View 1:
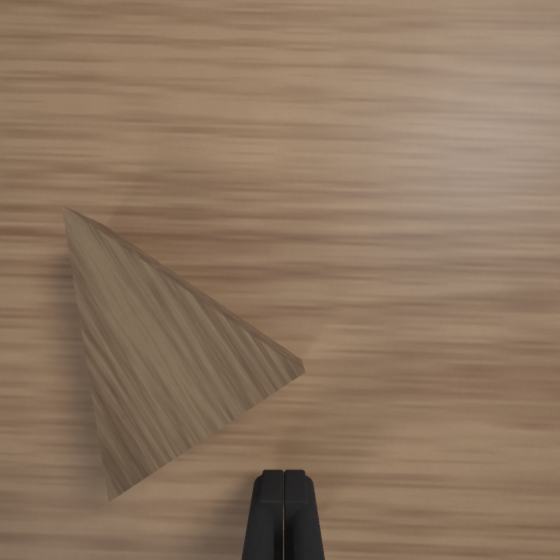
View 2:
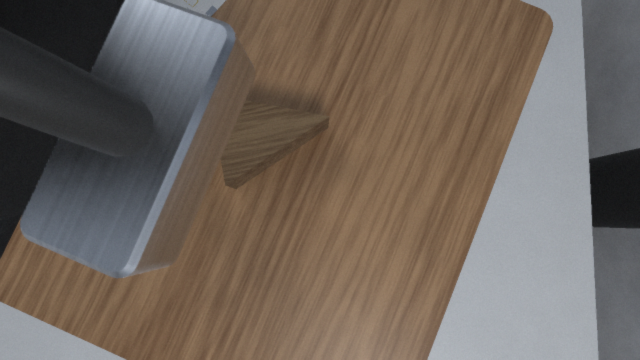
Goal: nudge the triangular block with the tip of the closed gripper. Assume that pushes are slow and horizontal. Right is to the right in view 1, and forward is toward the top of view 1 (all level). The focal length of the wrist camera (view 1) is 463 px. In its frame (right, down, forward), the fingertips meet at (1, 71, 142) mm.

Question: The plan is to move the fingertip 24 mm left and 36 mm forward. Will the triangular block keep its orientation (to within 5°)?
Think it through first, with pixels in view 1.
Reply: The push goes from (283, 510) to (206, 393).
In view 1, it goes mostly up.
The center of mass is at (172, 352). Projected to the push's height, it's at (177, 350).
The push's line passes through the center of mass.
Pushing up, through the center of mass, slides it with almost no turn.
Answer: Yes.
